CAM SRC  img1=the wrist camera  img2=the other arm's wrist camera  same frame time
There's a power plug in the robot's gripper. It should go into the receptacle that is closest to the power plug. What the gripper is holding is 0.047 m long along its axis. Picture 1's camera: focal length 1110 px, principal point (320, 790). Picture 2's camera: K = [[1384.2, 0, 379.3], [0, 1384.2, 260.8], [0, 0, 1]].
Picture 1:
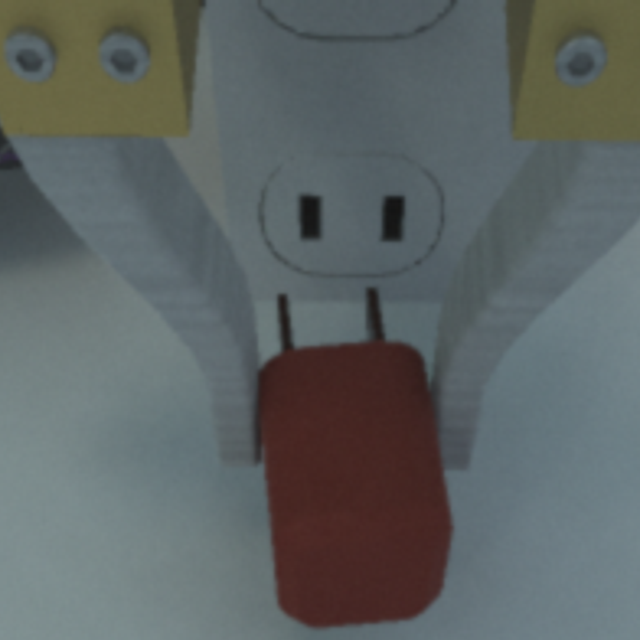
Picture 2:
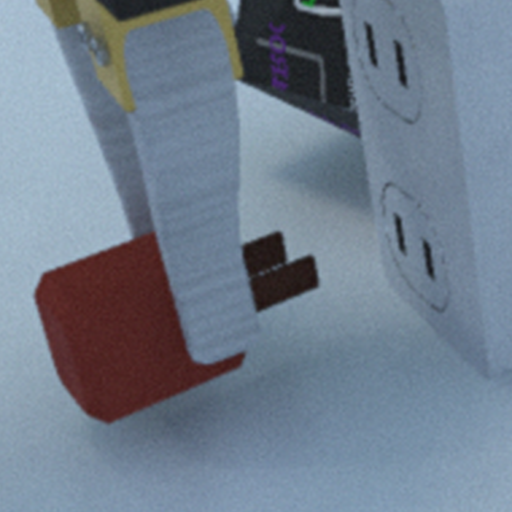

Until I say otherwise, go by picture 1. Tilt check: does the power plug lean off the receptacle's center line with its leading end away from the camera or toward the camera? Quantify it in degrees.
Away, 0.2°
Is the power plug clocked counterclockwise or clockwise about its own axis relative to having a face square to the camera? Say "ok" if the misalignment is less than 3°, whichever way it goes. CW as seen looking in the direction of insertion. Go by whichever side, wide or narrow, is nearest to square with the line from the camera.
Clockwise
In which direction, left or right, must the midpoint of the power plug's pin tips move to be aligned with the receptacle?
Right
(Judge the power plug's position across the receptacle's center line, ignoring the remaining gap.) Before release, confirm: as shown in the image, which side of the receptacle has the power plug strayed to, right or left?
Left
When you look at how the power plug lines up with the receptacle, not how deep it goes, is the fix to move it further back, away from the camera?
Yes
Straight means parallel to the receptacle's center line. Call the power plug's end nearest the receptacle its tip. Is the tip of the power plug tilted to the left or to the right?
The tip is tilted to the left.
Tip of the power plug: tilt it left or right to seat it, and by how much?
Right by 6.9°
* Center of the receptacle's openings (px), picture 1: (351, 218)
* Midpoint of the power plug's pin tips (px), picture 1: (326, 306)
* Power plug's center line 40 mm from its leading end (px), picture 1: (358, 539)
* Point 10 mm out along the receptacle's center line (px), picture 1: (350, 267)
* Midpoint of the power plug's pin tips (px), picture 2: (300, 257)
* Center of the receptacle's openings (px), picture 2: (414, 246)
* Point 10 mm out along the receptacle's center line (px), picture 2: (365, 263)
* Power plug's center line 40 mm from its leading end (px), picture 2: (98, 338)
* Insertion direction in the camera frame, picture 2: [0.90, -0.31, 0.30]
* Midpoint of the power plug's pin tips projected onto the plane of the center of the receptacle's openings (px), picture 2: (403, 222)
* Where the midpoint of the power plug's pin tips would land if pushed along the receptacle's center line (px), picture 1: (329, 197)
